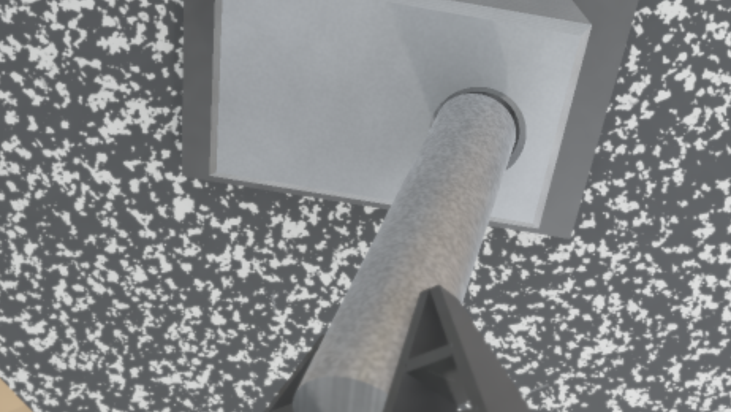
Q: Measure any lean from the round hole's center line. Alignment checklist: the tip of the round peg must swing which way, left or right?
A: left
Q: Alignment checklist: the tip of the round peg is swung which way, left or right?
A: right
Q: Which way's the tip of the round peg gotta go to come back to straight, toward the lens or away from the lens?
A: Away
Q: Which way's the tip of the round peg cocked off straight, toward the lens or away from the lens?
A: Toward
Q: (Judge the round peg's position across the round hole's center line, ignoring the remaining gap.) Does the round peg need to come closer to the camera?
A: No.
